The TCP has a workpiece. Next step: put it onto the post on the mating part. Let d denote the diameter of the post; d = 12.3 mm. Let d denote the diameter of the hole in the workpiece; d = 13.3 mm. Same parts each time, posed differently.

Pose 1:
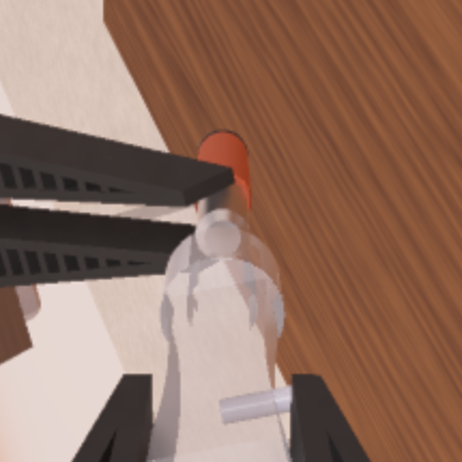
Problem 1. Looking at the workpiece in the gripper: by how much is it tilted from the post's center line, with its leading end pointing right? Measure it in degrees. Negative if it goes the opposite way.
0.0
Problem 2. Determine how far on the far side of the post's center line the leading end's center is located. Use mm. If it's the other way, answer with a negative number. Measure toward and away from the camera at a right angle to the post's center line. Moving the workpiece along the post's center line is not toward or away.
0.0
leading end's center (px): x=222, y=280
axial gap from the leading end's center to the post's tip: 27.3 mm

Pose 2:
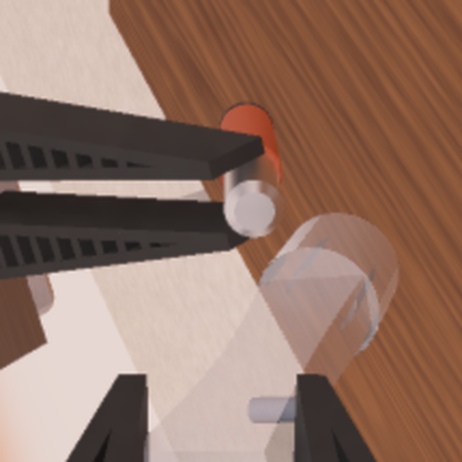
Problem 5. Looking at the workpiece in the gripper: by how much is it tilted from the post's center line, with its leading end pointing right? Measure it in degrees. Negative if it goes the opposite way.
20.1
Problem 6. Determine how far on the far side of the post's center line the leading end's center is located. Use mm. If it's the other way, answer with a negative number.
11.2
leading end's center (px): x=341, y=267
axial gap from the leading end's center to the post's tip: 12.5 mm

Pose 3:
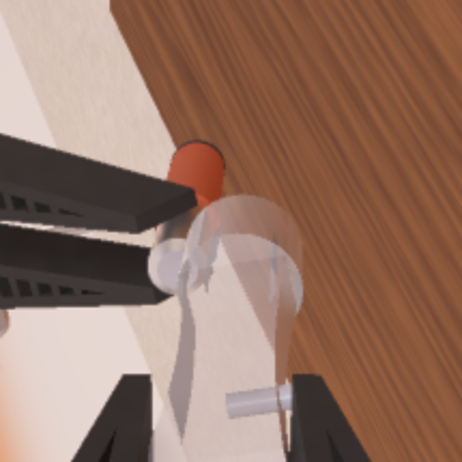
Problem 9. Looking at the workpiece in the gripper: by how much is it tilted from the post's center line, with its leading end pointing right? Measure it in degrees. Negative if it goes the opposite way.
1.4
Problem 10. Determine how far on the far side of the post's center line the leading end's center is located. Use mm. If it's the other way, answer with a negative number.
-6.8
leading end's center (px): x=244, y=247
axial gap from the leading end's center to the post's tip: 1.3 mm

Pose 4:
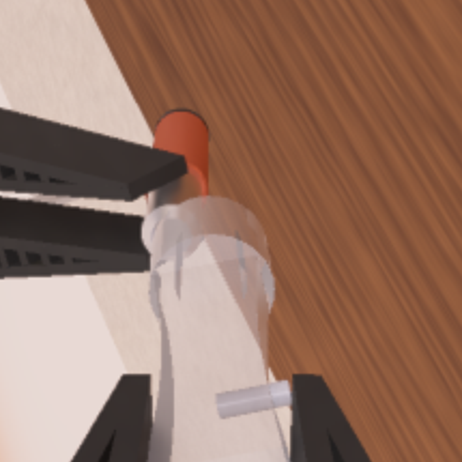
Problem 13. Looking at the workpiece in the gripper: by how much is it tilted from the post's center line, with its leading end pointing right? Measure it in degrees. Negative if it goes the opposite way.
-1.5
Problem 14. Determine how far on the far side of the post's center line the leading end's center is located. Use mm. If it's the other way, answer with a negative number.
0.0
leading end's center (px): x=209, y=249
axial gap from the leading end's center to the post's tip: 5.7 mm

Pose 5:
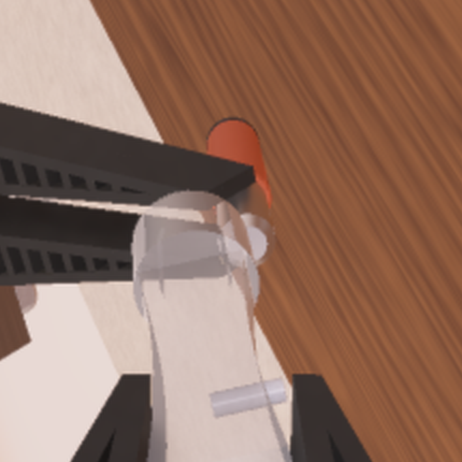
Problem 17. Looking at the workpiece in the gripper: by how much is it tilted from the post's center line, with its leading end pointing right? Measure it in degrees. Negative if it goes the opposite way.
-2.9
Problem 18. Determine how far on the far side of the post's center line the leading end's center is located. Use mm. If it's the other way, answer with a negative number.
-6.5
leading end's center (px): x=190, y=243
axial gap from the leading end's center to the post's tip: 13.9 mm

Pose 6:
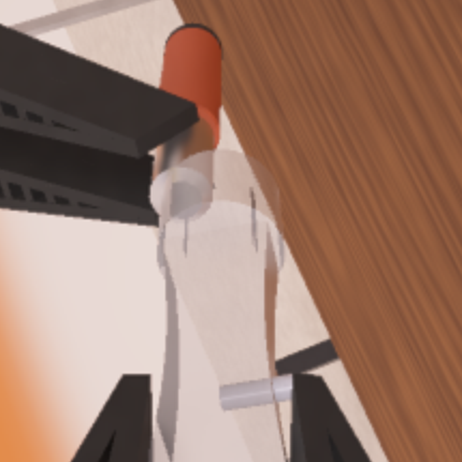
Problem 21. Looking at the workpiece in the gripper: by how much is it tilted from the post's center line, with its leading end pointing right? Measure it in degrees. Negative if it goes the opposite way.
-0.6
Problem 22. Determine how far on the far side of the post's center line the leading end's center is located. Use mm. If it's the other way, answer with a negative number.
-0.9
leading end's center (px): x=220, y=200
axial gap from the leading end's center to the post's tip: 0.9 mm

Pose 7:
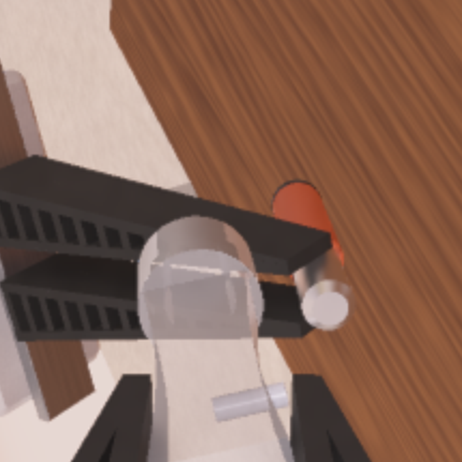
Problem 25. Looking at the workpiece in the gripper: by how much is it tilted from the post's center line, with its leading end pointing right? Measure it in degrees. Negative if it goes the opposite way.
-2.6
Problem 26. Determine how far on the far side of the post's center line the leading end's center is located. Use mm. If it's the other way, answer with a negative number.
-22.2
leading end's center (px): x=196, y=269
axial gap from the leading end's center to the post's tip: 20.1 mm

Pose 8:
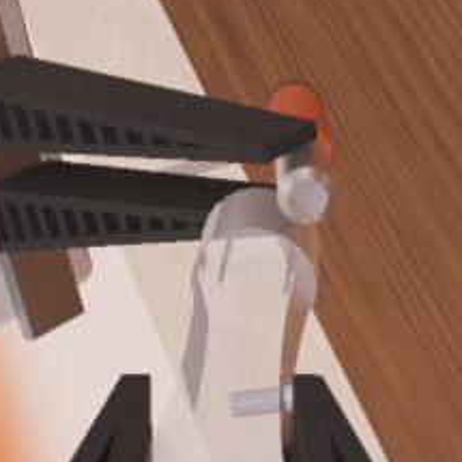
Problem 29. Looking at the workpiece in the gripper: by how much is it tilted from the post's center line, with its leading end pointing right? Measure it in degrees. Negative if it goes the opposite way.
4.9
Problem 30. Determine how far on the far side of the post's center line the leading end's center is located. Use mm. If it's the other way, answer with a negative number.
4.7
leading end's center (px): x=261, y=240
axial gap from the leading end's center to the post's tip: 9.4 mm
